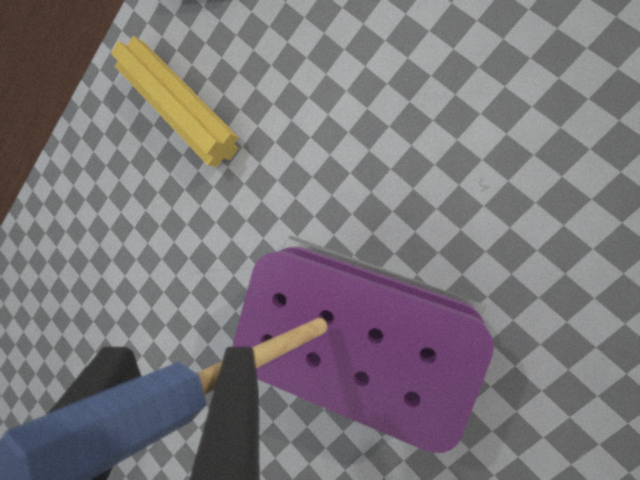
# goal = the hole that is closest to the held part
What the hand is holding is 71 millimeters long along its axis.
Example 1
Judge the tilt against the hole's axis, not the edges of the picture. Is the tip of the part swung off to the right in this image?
Yes.

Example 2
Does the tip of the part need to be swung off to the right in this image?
No.

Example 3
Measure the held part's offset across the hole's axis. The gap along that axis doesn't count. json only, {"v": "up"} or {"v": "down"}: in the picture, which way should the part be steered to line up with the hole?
{"v": "up"}

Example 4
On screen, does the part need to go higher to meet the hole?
Yes
